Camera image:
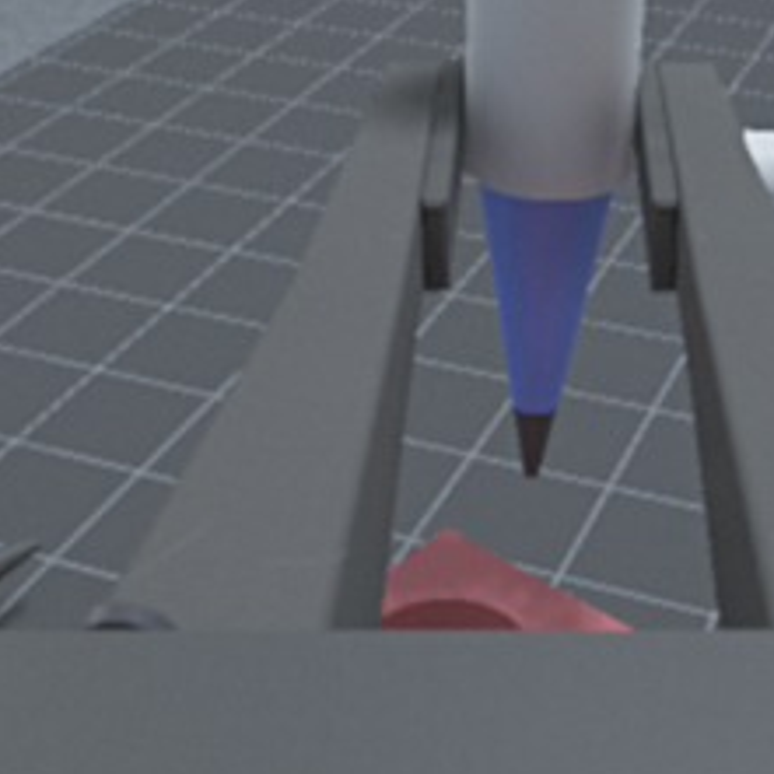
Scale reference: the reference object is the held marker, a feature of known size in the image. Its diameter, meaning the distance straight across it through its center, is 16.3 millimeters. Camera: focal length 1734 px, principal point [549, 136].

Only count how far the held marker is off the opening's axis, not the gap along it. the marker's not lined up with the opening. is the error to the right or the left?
to the right
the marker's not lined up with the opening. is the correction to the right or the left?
to the left
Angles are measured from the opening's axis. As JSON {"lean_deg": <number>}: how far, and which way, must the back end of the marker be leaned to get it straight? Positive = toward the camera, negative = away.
{"lean_deg": 2}
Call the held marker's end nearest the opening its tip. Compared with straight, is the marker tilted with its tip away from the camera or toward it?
It's tilted with its tip toward the camera.
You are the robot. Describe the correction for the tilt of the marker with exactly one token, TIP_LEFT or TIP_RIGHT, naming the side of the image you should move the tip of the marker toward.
TIP_RIGHT
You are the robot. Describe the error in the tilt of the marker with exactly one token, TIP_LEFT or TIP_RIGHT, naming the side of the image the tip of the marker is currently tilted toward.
TIP_LEFT
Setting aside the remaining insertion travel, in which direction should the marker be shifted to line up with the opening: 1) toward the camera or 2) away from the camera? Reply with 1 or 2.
1
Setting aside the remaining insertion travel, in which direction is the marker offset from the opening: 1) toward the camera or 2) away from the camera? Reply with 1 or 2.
2
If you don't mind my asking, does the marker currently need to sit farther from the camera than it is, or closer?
closer
